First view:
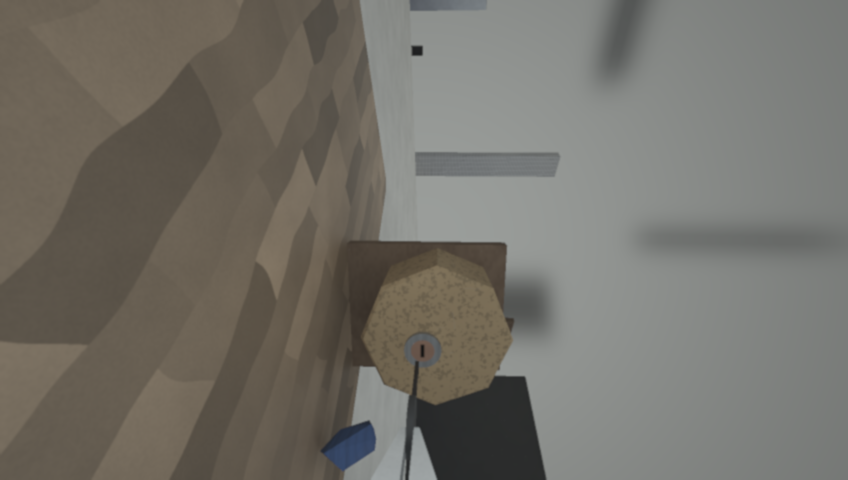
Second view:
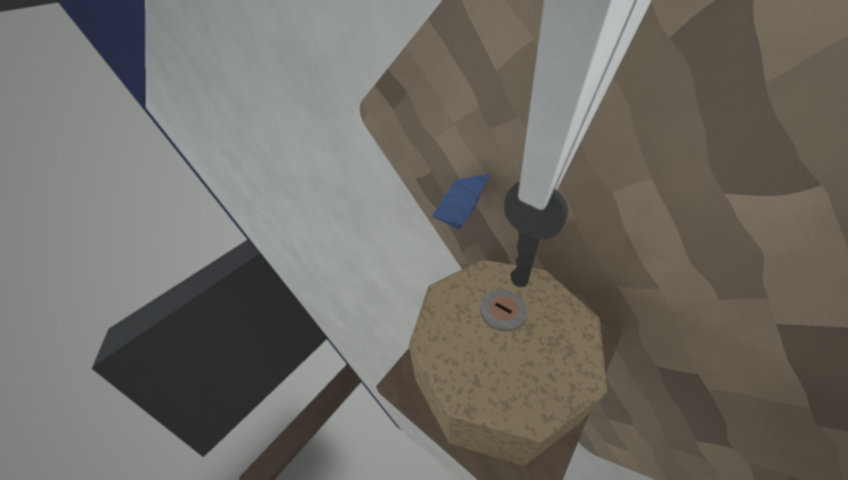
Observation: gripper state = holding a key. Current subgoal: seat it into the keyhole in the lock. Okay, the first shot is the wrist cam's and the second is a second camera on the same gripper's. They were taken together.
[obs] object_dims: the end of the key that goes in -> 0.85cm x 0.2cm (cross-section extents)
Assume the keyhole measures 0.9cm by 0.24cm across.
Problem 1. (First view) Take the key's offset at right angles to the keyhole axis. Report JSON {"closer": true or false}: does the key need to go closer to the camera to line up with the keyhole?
{"closer": false}
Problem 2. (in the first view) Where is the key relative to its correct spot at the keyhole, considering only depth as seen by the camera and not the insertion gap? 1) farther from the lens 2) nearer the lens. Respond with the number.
2
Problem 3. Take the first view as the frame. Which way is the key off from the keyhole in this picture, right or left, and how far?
Left, 2.4 mm
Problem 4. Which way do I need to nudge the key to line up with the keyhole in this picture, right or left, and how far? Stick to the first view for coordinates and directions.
Right, 2.4 mm
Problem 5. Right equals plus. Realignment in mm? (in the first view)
2.4 mm
